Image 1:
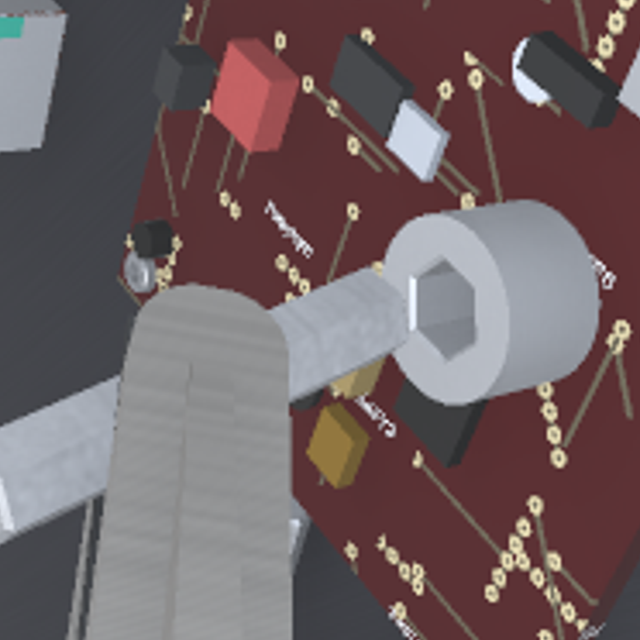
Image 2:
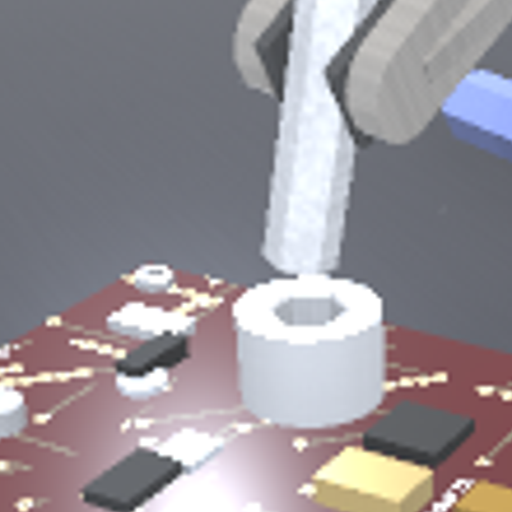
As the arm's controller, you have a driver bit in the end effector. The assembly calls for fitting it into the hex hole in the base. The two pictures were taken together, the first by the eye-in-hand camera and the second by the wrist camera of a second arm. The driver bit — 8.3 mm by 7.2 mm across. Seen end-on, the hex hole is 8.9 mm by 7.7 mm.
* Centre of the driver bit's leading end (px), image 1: [381, 310]
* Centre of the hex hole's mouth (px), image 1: [441, 310]
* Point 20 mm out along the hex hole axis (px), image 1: [255, 348]
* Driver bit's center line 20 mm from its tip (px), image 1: [198, 394]
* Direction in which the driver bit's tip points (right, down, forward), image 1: [0.73, -0.35, 0.59]
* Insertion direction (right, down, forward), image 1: [0.79, -0.17, 0.60]
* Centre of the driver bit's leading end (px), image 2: [299, 265]
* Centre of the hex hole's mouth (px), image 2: [308, 308]
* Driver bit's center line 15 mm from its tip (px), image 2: [317, 135]
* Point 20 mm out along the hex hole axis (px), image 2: [300, 139]
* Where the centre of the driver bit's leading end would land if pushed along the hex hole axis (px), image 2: [301, 312]
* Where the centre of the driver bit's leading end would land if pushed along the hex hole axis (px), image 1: [432, 299]

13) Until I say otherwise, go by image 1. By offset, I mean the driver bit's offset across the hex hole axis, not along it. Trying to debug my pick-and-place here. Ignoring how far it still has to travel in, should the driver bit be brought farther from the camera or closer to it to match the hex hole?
Closer

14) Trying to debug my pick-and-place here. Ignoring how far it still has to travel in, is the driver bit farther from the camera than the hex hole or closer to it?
Farther

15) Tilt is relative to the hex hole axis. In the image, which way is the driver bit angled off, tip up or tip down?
Tip up

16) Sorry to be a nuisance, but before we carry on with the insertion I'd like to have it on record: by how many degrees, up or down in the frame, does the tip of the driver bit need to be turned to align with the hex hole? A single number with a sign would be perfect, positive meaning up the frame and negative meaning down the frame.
-10.6°

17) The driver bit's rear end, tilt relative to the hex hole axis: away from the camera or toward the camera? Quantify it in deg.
0.2° toward

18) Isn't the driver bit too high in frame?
Yes

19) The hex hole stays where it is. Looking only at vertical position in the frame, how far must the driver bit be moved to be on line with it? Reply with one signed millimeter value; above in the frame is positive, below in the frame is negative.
-1.0 mm

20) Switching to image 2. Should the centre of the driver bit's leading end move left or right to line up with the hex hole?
Right

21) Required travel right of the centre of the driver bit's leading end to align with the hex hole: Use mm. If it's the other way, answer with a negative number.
0.8
